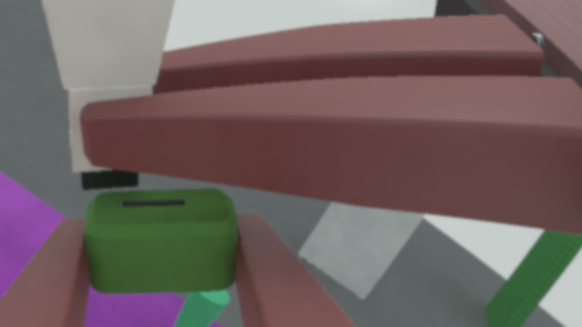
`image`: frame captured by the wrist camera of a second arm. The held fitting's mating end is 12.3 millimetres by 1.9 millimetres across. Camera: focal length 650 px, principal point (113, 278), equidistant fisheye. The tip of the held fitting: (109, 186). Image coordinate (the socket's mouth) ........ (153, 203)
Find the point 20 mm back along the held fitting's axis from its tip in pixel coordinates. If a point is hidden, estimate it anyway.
(109, 104)
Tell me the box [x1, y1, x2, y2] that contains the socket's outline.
[123, 199, 184, 206]
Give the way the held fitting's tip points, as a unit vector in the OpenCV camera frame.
[0.01, 0.73, 0.68]
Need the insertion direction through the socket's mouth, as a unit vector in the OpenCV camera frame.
[0.07, 0.80, 0.60]
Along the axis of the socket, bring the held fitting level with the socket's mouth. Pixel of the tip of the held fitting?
(110, 190)
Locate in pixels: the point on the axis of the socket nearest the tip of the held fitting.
(153, 198)
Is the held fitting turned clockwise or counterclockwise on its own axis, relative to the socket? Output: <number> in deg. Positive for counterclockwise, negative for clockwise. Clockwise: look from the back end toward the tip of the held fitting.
8
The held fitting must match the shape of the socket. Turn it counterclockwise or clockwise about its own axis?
Clockwise
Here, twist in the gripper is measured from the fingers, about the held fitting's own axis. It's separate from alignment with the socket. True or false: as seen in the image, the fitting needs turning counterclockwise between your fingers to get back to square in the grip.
False
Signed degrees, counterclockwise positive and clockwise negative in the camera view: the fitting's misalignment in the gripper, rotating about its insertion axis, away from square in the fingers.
8°
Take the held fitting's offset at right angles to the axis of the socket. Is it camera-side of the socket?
No.
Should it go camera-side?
Yes.
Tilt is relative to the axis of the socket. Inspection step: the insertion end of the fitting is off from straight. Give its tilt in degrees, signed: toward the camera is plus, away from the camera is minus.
-6°
